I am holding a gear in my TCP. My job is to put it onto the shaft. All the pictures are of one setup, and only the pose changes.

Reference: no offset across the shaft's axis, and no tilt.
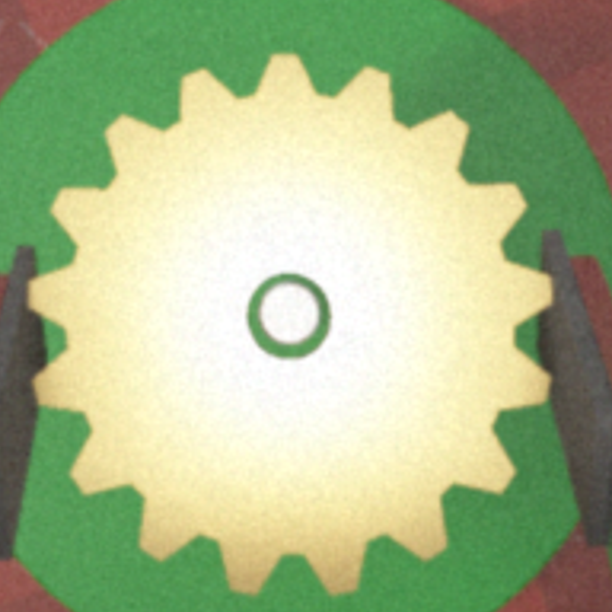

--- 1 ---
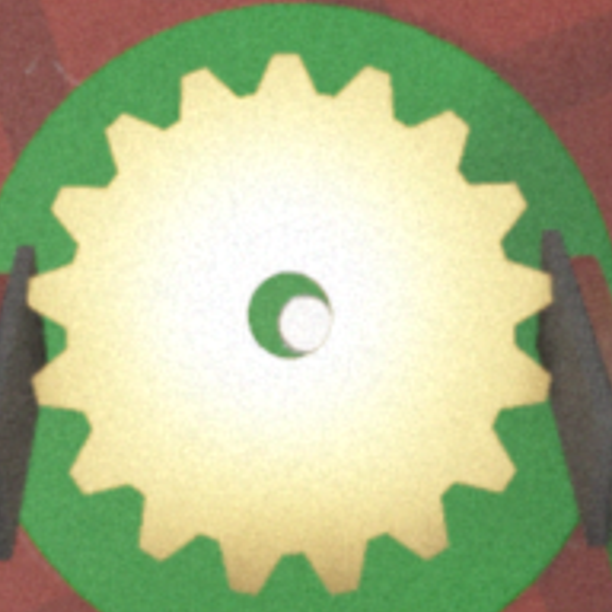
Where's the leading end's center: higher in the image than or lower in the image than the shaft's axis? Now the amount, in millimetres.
0 mm
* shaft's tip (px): (306, 323)
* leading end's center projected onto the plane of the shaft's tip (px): (288, 323)

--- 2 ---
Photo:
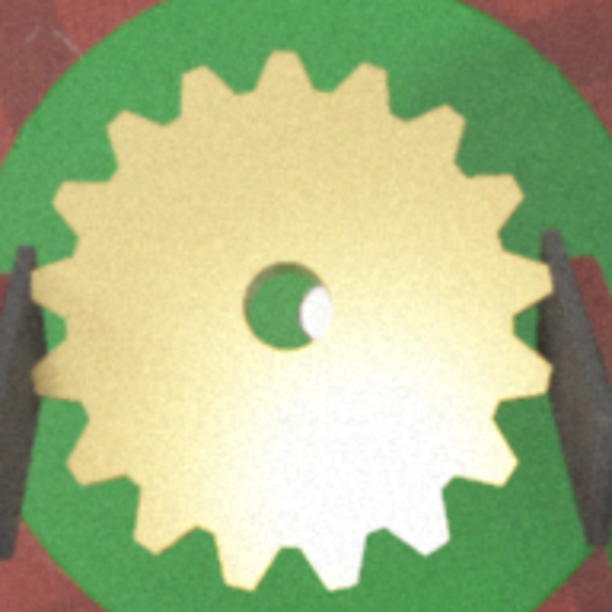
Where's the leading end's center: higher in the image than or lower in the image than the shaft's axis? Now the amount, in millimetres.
0 mm
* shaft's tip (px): (328, 314)
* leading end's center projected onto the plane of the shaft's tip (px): (290, 316)

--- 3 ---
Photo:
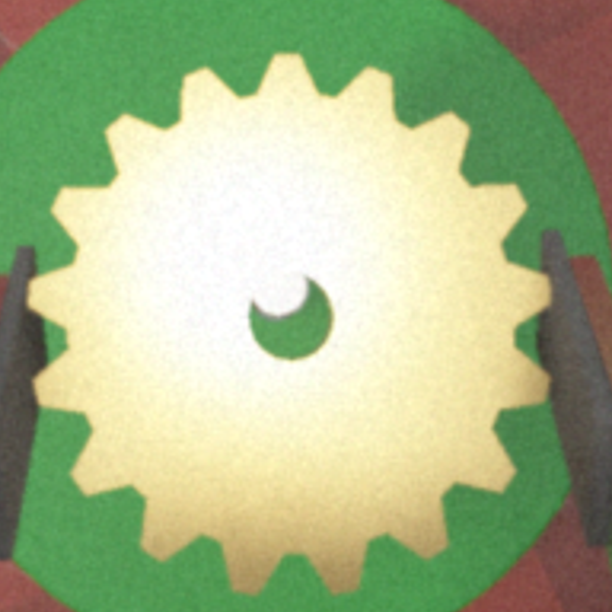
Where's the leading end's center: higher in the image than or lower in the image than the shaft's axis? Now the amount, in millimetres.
3 mm lower
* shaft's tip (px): (277, 286)
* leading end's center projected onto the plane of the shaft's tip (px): (285, 317)

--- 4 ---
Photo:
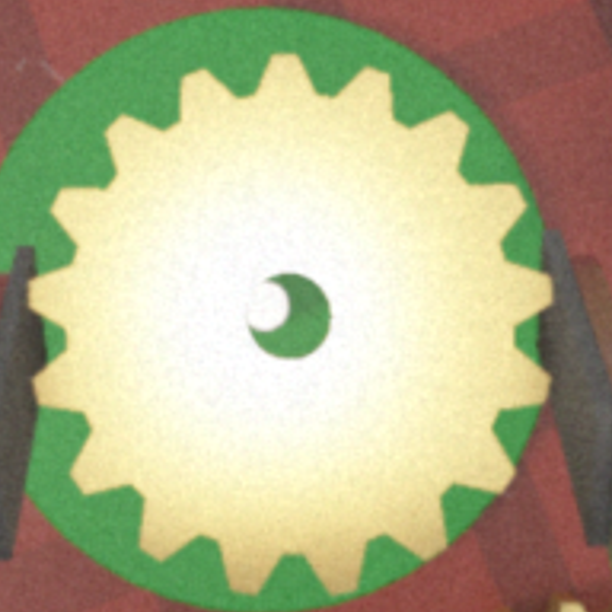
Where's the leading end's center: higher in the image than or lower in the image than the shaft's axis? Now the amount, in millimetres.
1 mm lower
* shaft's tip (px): (264, 305)
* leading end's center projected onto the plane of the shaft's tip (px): (289, 309)

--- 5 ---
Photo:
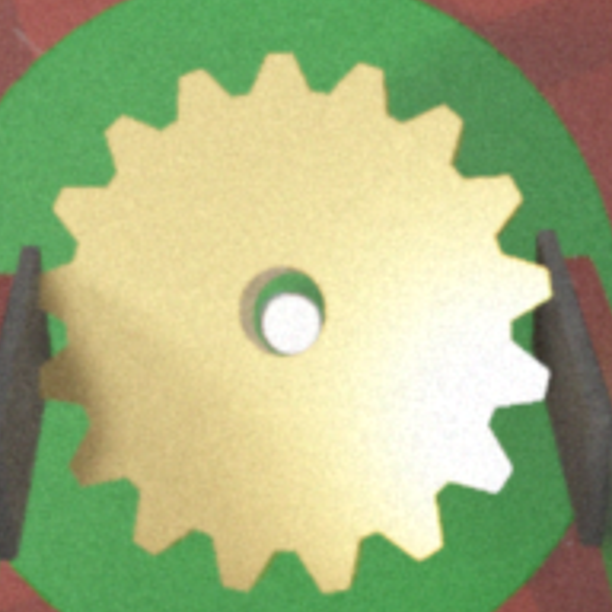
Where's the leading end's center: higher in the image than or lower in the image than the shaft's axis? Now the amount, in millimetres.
1 mm higher
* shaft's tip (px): (291, 324)
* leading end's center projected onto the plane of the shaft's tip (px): (290, 312)

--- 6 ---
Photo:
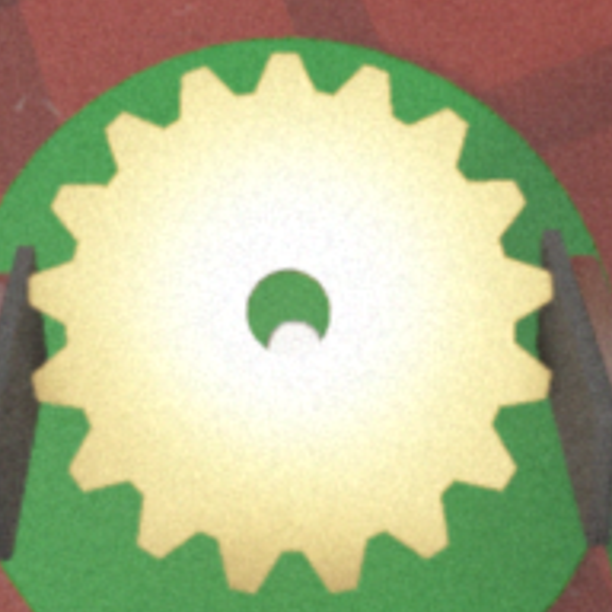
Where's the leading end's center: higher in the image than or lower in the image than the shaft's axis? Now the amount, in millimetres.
2 mm higher
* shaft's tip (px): (294, 350)
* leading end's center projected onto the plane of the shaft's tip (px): (289, 337)
